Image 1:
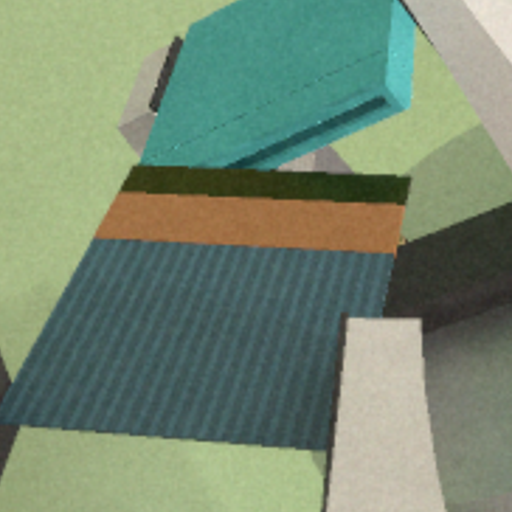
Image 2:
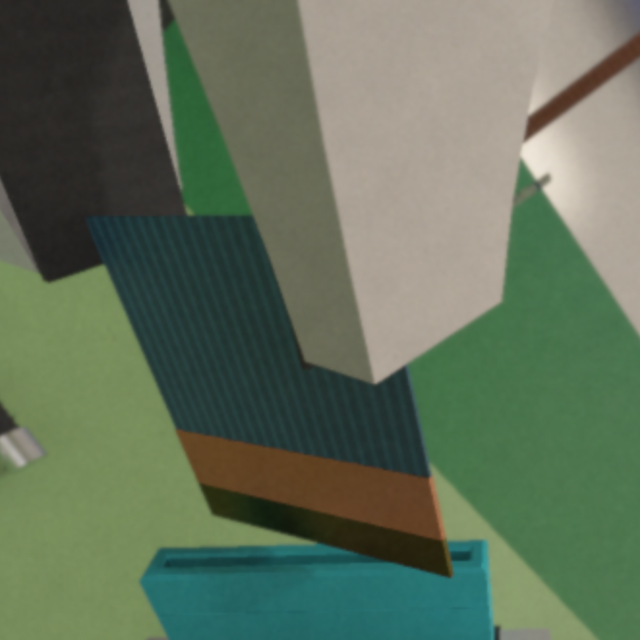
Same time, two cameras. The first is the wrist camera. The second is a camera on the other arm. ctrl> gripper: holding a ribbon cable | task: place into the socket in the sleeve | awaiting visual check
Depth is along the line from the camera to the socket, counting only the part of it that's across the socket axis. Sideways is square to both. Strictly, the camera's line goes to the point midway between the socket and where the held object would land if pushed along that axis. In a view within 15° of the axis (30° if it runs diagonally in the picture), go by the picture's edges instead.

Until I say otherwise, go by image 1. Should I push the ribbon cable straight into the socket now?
No. Swing the ribbon cable's tail end 7 deg right, pivoting on its leading end. Roll it 27 deg counterclockwise, as seen from its tail end. Move the ribbon cable 1 mm left. Then slide it straight in.
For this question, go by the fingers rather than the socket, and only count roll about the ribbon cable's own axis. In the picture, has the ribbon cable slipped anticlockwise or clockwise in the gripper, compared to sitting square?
anticlockwise
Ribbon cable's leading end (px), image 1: [269, 171]
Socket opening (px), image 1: [262, 156]
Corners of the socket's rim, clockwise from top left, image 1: [147, 202], [380, 97], [387, 106], [155, 210]
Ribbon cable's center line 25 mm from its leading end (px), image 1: [184, 388]
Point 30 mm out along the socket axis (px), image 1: [200, 427]
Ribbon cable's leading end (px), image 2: [321, 542]
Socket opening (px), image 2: [316, 557]
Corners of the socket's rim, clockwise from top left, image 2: [166, 556], [469, 548], [469, 558], [161, 565]
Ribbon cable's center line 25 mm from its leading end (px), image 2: [231, 275]
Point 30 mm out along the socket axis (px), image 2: [228, 243]
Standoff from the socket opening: 2 mm
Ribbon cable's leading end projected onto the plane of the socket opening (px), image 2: [326, 560]
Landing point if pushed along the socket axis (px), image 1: [273, 155]
